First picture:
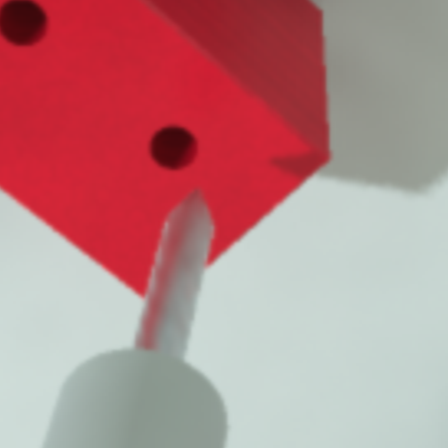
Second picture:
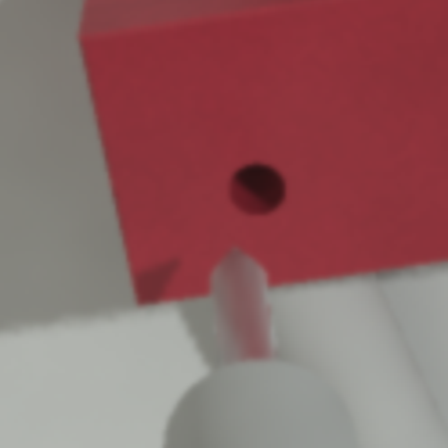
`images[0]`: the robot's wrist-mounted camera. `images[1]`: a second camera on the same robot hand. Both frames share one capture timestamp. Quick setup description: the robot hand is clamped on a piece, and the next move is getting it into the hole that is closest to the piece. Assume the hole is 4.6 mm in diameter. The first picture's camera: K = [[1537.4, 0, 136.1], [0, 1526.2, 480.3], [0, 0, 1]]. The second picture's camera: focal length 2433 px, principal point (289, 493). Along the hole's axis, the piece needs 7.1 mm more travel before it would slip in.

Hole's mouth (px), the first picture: (173, 148)
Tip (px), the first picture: (198, 190)
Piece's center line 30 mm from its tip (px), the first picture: (148, 391)
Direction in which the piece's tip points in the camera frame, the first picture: [0.15, -0.64, 0.75]
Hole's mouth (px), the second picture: (257, 189)
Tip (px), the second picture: (234, 250)
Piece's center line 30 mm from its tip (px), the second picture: (256, 423)
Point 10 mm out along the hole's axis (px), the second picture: (256, 244)
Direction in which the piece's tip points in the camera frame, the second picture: [-0.07, -0.48, 0.88]
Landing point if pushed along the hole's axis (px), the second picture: (235, 210)
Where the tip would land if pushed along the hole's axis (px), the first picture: (201, 150)
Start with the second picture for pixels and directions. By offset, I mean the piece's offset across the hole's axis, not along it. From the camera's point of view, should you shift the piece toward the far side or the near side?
The near side
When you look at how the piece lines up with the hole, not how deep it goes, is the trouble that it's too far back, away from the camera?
Yes
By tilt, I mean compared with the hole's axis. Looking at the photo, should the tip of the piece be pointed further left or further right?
It should be pointed further right.
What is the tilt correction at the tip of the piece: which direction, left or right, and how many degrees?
Right, 3.6°
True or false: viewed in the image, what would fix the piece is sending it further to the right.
True
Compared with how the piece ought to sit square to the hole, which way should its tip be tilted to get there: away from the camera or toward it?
Toward it
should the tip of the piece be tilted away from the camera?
no
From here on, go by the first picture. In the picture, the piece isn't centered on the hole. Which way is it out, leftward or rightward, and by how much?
Rightward, 2.5 mm
